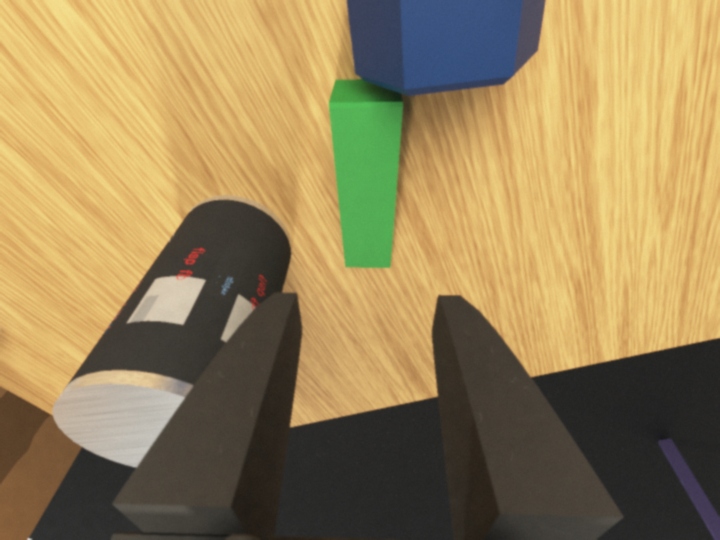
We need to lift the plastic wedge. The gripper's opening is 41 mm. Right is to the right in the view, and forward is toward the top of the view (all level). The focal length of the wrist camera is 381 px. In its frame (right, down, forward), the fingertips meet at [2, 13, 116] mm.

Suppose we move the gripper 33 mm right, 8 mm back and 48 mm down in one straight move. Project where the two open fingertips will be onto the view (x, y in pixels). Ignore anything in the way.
[398, 243] and [497, 244]

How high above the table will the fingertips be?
61 mm

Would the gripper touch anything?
No

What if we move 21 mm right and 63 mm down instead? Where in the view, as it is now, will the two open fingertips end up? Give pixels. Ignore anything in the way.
[369, 206] and [464, 207]

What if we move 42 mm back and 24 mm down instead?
[318, 339] and [414, 340]

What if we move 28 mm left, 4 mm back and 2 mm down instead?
[214, 312] and [342, 314]

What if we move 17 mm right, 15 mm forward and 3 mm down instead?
[356, 267] and [499, 269]
